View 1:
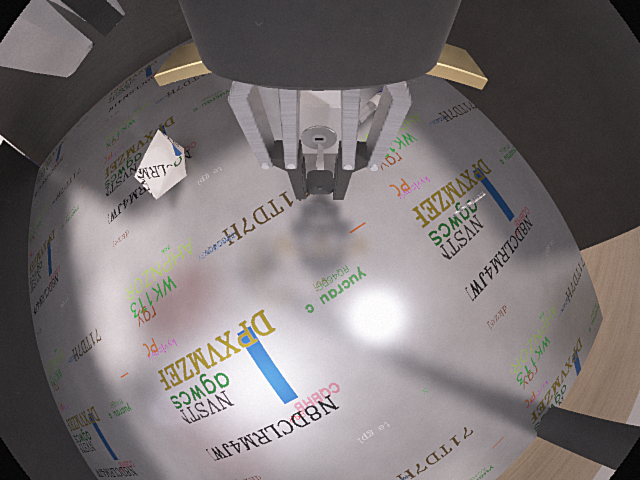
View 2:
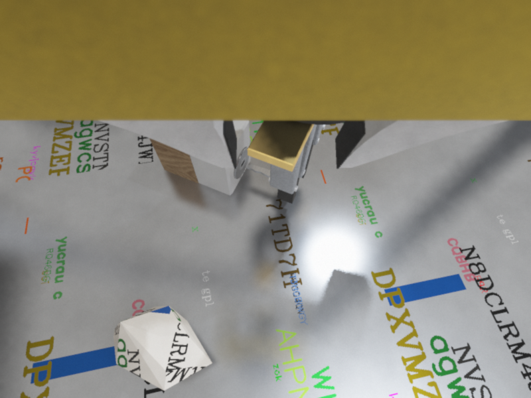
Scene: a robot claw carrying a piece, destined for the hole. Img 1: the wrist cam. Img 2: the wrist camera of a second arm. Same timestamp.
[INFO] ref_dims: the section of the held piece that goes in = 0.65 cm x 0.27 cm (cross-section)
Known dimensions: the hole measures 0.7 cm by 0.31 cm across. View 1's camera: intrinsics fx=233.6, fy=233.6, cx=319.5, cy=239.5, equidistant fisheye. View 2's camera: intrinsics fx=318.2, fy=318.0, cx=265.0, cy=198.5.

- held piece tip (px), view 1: x=319, y=145
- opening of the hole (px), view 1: x=319, y=139
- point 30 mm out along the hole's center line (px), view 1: x=318, y=167
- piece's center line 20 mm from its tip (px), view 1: x=319, y=163
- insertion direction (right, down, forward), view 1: [0.02, -0.96, 0.28]
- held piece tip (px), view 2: x=247, y=166
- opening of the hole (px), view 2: x=242, y=163
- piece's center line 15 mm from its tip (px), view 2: x=262, y=171
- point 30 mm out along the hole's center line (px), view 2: x=273, y=175
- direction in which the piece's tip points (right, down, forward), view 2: [-0.93, -0.31, 0.18]
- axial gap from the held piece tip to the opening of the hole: 4 mm
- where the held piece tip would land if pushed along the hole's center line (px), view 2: x=243, y=165
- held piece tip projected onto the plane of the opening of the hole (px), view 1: x=319, y=141
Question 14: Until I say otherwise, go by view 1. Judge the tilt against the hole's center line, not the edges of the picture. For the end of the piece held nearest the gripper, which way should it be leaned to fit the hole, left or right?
left
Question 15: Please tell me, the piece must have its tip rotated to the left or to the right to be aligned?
To the right.
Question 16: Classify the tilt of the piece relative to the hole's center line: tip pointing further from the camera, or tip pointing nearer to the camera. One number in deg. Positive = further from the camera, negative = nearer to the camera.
2.3
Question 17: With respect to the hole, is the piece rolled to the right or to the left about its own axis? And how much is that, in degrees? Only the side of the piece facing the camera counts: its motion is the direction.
Unclear from this view: probably between 41.0° left and 6.0° right. I'd look again from closer, or from another side.
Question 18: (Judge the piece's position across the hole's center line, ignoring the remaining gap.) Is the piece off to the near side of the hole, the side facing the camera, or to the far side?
far
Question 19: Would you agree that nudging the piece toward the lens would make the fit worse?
No
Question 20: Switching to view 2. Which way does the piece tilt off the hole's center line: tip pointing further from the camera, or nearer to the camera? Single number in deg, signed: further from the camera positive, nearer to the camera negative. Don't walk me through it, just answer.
0.8
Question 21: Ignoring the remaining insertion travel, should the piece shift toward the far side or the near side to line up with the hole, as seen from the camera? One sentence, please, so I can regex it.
It should shift toward the near side.
